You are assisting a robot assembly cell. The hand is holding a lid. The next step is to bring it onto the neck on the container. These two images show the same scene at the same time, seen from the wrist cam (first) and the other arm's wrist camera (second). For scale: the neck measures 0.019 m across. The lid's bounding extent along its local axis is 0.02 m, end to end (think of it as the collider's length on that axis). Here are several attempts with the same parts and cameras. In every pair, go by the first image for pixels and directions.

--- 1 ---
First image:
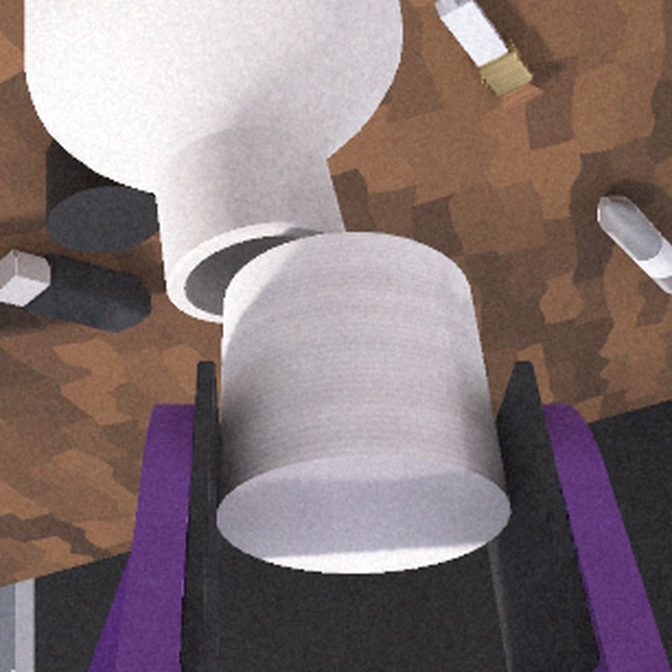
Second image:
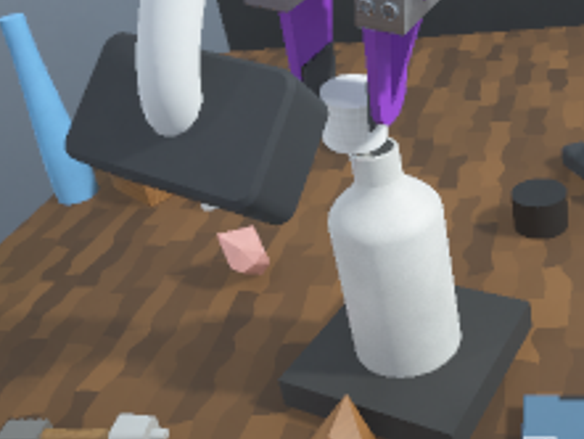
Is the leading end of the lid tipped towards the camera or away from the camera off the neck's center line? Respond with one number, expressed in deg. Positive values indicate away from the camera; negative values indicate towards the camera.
6
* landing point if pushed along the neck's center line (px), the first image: (338,272)

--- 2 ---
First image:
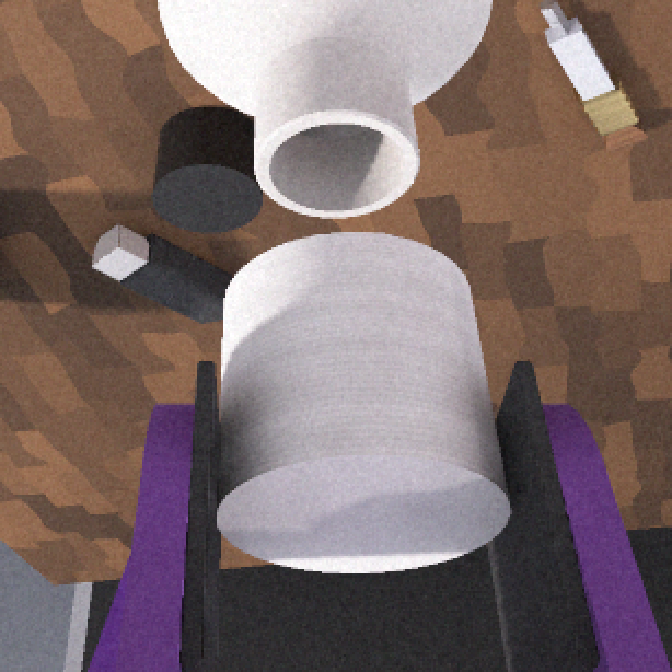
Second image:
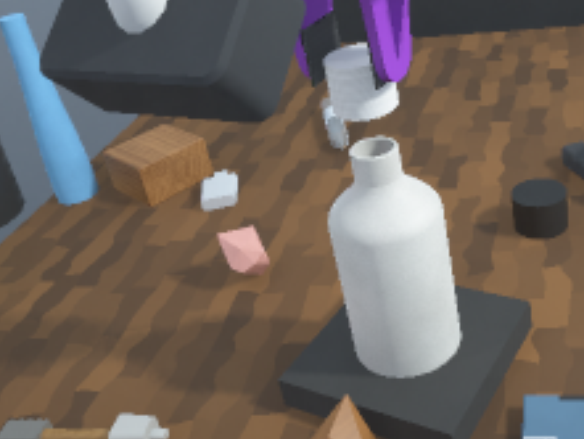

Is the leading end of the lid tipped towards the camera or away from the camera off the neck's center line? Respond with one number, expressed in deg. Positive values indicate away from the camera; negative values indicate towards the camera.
0
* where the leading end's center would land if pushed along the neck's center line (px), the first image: (337,169)

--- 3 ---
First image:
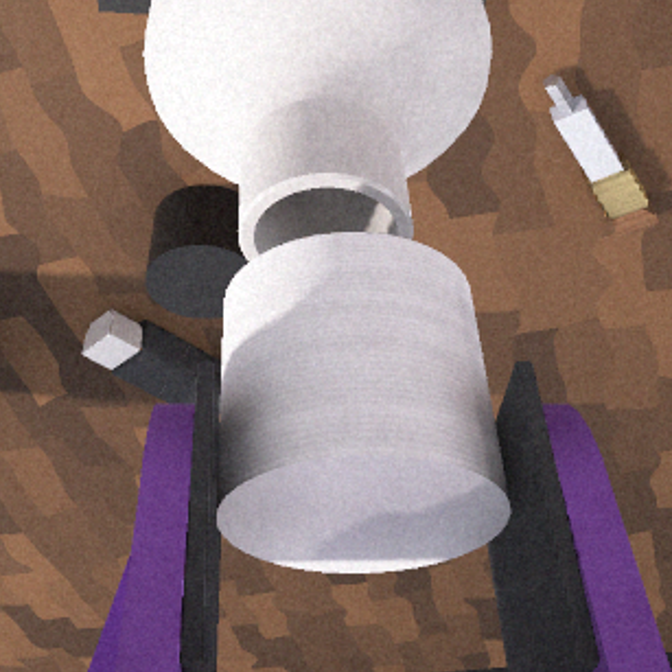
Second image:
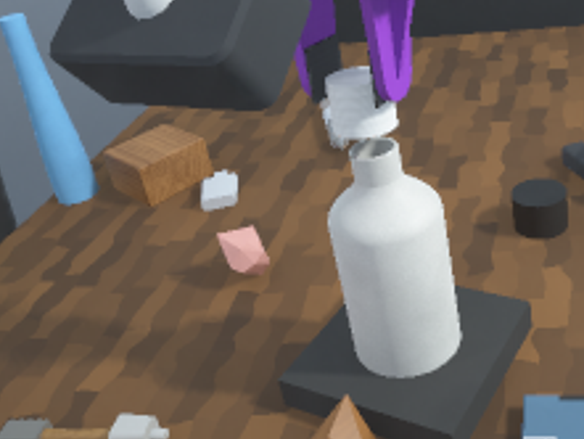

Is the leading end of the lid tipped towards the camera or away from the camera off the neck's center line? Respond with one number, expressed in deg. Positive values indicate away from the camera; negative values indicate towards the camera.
-5
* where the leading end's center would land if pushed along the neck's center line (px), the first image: (342,236)

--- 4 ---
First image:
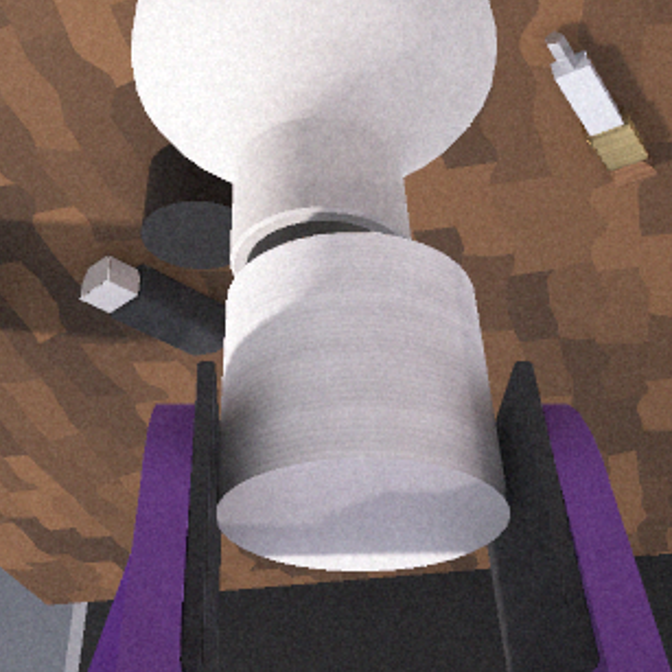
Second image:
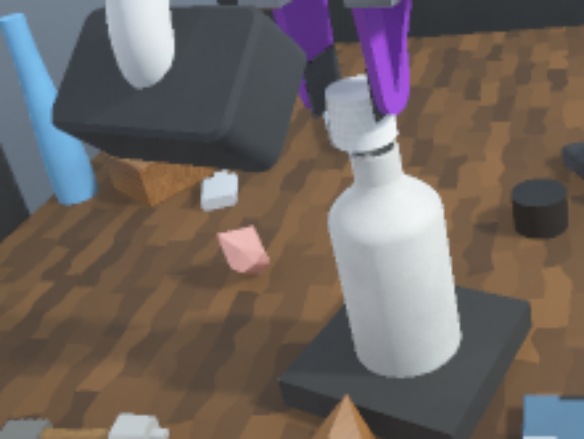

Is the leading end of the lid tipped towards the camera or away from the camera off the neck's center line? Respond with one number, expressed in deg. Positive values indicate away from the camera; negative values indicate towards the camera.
-1
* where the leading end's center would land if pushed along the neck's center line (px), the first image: (347,266)

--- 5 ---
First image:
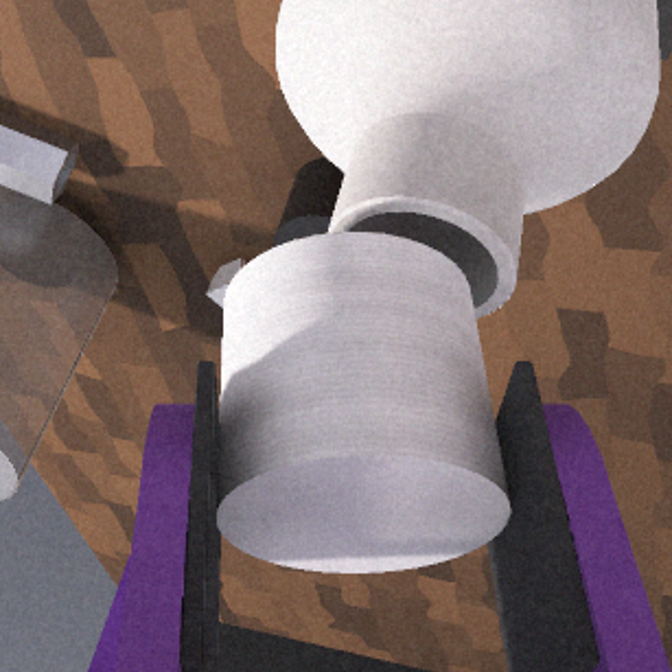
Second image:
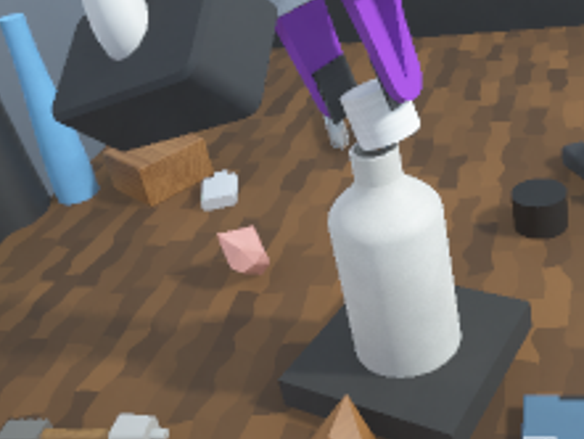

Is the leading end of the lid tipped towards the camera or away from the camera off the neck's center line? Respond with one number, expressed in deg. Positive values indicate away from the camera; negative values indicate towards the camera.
-2
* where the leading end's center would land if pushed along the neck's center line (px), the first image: (354,274)
